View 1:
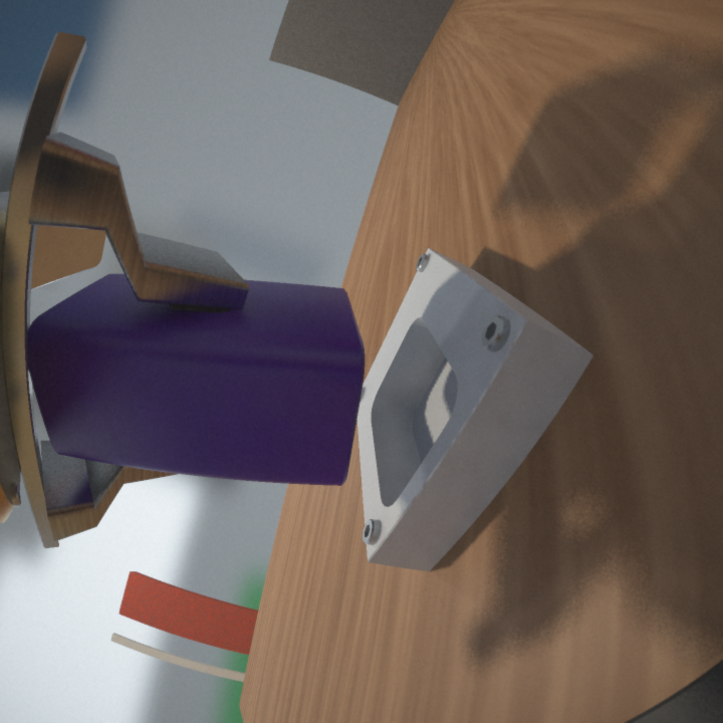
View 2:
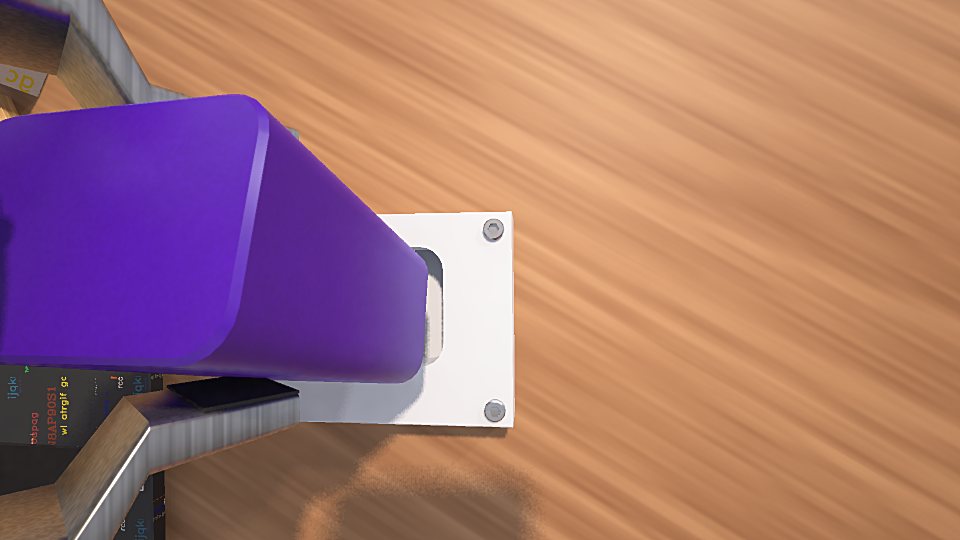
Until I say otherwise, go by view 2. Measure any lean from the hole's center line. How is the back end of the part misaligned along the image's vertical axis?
Tilted up
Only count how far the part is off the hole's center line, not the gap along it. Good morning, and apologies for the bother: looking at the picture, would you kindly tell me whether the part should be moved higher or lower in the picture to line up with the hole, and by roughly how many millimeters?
Higher, by 1 mm
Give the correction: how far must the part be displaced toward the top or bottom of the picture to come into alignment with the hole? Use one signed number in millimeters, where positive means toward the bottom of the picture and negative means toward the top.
-1 mm
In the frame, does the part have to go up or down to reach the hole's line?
It has to go up in the frame.
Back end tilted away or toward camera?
away
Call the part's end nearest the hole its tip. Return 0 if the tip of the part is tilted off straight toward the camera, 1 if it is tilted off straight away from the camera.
0
